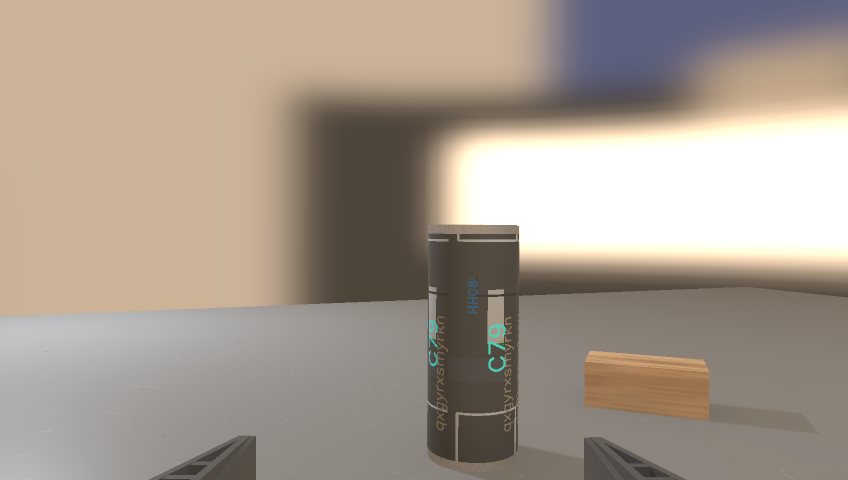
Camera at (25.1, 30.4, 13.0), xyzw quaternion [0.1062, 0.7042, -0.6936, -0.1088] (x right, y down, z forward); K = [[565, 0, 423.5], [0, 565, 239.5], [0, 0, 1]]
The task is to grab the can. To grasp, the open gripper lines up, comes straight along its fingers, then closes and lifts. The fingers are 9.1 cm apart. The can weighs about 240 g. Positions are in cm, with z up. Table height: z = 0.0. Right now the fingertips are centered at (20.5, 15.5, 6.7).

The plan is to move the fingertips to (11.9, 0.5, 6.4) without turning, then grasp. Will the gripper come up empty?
No

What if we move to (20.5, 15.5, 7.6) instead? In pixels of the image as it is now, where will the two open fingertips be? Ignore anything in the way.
(256, 424) and (584, 426)

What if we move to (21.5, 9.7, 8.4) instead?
(225, 354) and (472, 355)
